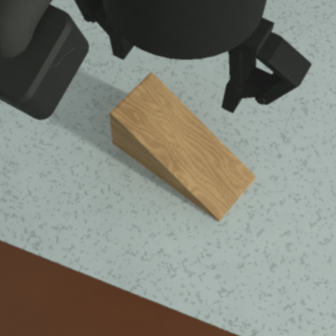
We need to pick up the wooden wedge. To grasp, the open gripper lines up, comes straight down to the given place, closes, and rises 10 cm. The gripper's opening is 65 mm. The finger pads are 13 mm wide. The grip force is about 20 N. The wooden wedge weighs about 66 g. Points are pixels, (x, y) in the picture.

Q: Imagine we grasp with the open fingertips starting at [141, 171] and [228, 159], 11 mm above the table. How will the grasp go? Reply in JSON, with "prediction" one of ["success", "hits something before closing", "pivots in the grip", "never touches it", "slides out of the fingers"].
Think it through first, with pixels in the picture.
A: Way in: a finger hits the wooden wedge at [227, 150].
Answer: {"prediction": "hits something before closing"}
